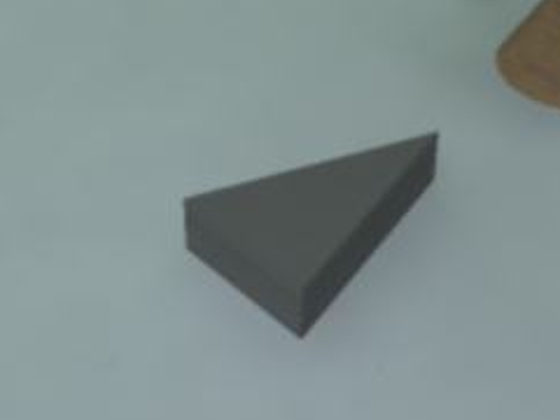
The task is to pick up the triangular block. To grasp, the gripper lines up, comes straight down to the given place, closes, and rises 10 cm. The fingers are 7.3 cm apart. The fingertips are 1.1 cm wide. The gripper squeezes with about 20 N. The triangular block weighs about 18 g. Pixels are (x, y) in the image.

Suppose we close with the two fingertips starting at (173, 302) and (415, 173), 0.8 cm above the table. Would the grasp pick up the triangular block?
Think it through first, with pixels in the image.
Way in: a finger hits the triangular block at (427, 146).
Answer: No.
